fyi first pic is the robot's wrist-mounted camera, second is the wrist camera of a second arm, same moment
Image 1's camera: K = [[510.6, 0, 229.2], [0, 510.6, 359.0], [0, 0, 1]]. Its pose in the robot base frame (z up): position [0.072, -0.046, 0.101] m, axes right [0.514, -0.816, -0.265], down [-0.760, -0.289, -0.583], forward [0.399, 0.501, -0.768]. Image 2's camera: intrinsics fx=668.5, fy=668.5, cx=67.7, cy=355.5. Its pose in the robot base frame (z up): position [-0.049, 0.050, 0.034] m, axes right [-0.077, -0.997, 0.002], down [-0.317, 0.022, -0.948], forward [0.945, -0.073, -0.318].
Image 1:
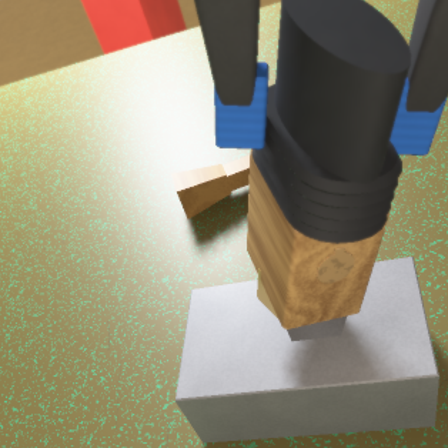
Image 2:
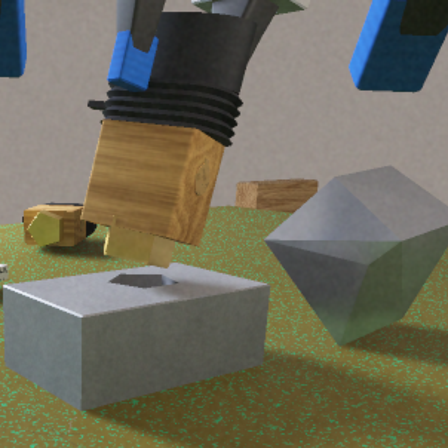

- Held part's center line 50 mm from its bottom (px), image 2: [173, 92]
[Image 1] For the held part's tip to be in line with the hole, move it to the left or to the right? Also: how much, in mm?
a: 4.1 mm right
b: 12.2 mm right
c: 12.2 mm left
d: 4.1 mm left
a
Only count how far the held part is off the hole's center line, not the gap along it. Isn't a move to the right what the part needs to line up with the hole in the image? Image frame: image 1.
Yes
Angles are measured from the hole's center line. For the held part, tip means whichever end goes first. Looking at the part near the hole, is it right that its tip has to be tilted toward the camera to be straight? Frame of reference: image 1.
Yes
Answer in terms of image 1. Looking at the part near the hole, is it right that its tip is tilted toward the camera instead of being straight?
No
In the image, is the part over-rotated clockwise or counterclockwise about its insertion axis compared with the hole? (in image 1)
counterclockwise
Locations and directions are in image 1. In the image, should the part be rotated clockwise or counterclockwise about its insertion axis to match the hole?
clockwise
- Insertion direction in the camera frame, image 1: [0.27, 0.58, 0.77]
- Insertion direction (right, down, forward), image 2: [0.00, 0.95, 0.32]
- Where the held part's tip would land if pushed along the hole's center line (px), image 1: [300, 315]
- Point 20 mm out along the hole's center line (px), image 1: [304, 262]
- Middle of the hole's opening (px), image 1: [314, 313]
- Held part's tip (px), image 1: [296, 300]
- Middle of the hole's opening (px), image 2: [142, 280]
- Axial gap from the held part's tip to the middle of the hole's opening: 6.5 mm
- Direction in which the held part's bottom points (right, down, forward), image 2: [-0.22, 0.96, 0.17]
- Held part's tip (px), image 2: [132, 260]
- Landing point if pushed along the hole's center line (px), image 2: [132, 281]
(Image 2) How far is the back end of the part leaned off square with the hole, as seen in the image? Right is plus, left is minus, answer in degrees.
11.9°
